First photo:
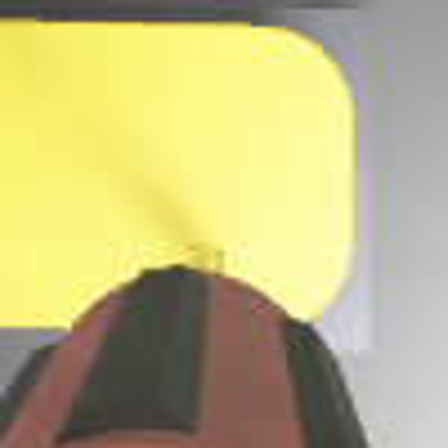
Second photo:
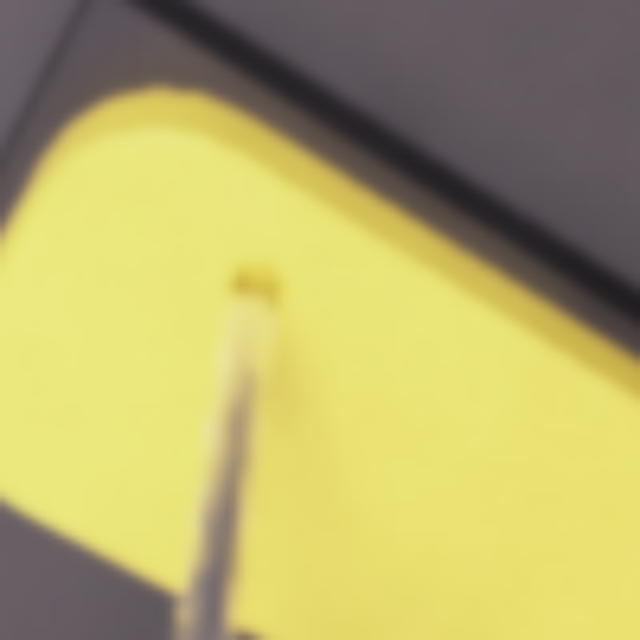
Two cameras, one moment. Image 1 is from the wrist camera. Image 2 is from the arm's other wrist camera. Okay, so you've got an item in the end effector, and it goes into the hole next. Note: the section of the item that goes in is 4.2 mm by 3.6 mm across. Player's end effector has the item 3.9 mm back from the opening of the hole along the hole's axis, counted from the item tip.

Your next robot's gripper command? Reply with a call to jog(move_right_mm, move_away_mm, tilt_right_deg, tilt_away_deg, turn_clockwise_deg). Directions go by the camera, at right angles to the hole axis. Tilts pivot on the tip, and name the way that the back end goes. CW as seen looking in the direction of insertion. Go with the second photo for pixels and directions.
jog(0.0, -0.1, 0, 0, 0)
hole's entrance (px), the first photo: (205, 261)
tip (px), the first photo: (205, 264)
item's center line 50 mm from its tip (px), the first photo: (196, 334)
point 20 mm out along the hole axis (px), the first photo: (203, 283)
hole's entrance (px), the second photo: (256, 289)
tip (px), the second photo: (252, 317)
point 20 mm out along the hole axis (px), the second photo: (234, 433)
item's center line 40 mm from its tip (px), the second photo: (206, 631)
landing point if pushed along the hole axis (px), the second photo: (256, 289)
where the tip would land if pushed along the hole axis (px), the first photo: (205, 261)
